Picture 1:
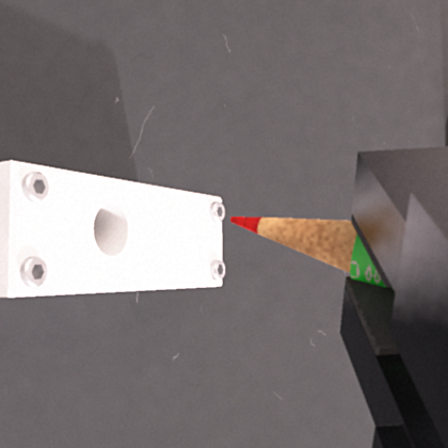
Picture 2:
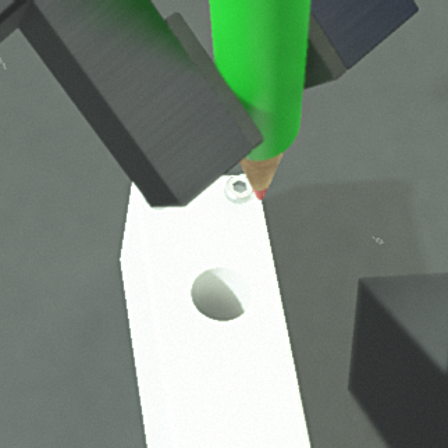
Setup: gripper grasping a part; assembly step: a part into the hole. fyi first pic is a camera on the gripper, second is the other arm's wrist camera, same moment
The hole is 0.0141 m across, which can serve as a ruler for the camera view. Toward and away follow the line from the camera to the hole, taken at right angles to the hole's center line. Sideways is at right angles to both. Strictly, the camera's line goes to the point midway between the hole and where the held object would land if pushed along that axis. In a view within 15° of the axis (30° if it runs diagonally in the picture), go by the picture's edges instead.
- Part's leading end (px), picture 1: [231, 219]
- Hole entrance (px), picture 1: [111, 229]
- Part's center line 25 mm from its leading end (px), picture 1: [338, 243]
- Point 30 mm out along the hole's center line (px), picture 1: [207, 225]
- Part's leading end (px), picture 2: [259, 197]
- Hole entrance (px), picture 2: [221, 294]
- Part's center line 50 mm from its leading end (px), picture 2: [259, 53]
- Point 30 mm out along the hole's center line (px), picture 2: [247, 219]
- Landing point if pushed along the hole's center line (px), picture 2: [225, 292]
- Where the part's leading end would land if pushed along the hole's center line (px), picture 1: [110, 225]
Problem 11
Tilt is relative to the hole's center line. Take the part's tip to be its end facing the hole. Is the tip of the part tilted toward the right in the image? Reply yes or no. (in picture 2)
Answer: yes
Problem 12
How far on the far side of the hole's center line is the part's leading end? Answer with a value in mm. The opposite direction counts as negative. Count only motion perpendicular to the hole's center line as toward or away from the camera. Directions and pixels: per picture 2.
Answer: 0.8
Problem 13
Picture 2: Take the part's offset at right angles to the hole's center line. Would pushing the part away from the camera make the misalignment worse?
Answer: Yes
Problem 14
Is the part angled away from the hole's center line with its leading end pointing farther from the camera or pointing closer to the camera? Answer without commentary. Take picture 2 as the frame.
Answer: Farther
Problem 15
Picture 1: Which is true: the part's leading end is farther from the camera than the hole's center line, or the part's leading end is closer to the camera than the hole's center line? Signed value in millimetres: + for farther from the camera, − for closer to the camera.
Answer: -0.3
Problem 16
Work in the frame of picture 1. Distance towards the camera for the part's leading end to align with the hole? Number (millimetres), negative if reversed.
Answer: -0.3
